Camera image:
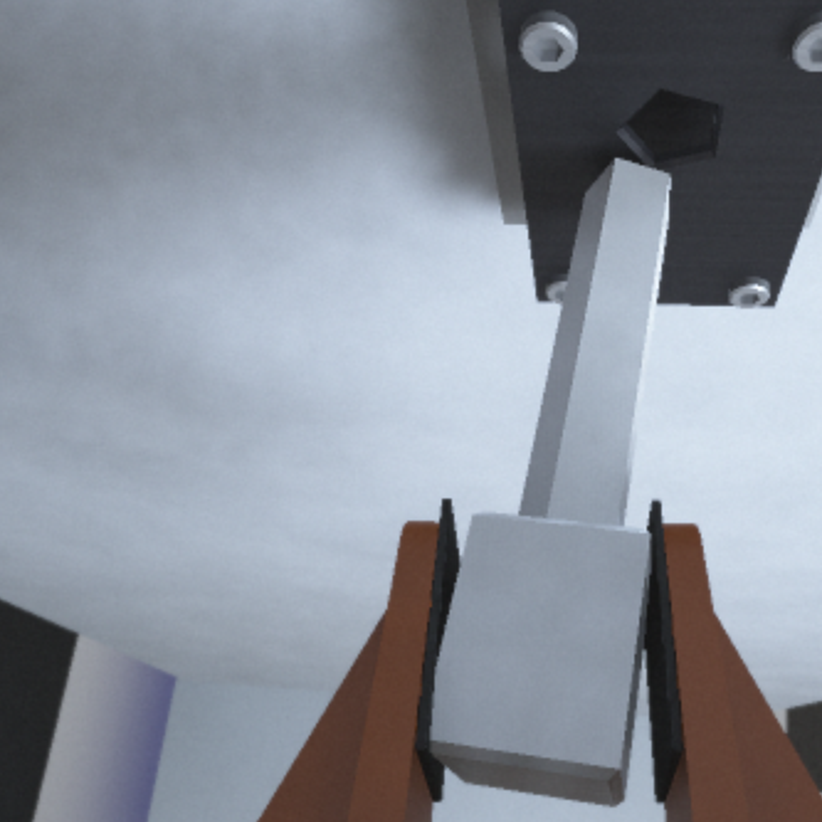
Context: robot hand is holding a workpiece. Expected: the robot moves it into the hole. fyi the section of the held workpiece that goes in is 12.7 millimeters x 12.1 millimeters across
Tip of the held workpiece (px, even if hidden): (631, 193)
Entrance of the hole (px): (672, 132)
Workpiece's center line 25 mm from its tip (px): (607, 330)
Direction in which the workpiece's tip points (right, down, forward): [0.17, -0.89, 0.43]
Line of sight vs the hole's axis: 46°
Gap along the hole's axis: 0.0030 m
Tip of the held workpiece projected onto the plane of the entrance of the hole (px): (632, 176)

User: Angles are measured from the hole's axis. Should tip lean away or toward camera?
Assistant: toward

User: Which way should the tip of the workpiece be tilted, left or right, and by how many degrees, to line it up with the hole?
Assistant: Left, 5 degrees

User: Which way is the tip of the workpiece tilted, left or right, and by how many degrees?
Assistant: Right, 5 degrees

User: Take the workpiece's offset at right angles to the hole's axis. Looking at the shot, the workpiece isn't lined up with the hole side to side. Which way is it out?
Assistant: Left

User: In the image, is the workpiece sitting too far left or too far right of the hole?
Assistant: Left

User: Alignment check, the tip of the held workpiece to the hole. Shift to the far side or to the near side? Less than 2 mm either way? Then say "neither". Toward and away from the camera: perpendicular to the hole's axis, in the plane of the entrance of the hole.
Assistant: Near side
